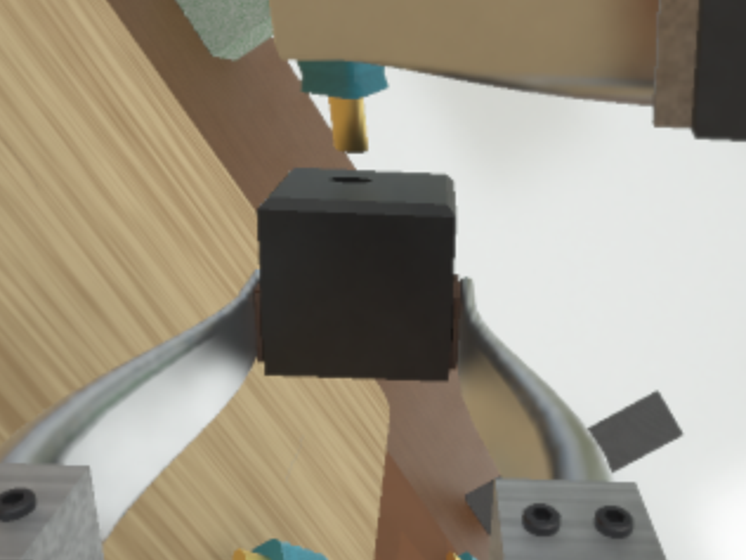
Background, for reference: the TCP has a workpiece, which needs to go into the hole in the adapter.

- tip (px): (351, 149)
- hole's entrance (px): (350, 180)
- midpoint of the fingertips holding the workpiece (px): (311, 14)
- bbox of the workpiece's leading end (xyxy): [335, 144, 368, 153]
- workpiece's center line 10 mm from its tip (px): (346, 105)
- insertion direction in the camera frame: [-0.05, 0.93, 0.35]
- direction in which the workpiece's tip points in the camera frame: [0.05, 0.87, 0.49]

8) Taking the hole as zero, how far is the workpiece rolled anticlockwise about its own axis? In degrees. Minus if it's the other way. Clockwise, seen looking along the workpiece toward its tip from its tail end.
-36

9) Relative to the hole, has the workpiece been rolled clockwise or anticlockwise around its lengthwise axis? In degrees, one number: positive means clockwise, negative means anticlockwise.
36

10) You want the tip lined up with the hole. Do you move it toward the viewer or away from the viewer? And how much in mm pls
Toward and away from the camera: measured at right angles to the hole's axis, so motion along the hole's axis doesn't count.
Can't tell exactly from this view: probably between 9.0 mm toward and 2.0 mm away. A closer look or another angle would help.

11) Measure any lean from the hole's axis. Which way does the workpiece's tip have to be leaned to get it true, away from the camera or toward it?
Toward

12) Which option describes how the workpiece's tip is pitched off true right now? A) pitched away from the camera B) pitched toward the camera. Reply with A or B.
A

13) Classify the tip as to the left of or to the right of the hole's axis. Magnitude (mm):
right, 0.2 mm

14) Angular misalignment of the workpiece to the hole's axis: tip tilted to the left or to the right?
right

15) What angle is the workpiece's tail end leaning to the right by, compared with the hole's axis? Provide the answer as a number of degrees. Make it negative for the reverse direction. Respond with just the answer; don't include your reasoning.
-6
